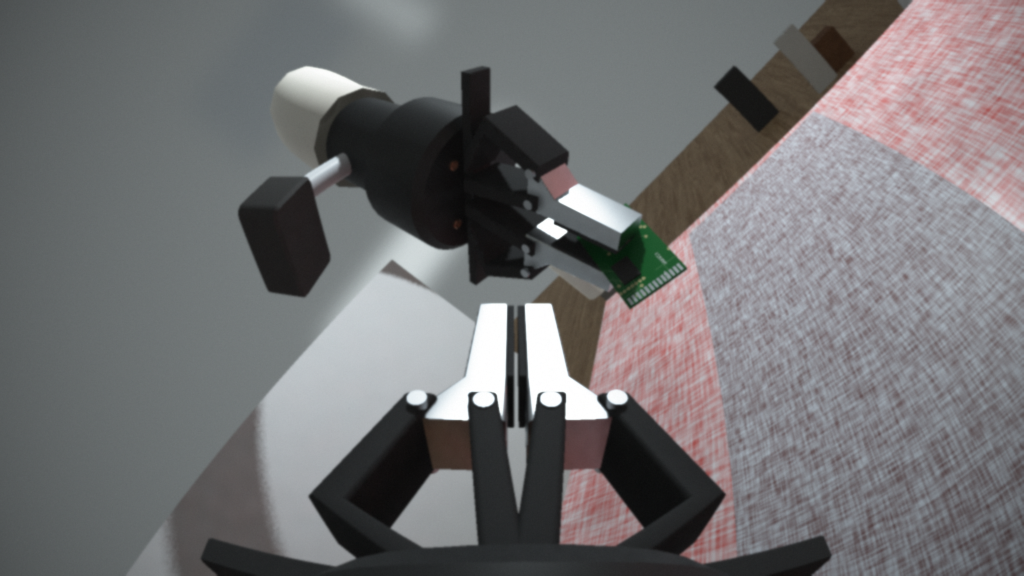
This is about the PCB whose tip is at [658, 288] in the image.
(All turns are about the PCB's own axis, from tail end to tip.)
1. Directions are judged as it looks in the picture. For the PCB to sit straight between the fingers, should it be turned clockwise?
yes

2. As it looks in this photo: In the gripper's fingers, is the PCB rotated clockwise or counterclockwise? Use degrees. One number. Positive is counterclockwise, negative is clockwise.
+31.6

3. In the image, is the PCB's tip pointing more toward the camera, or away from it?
toward
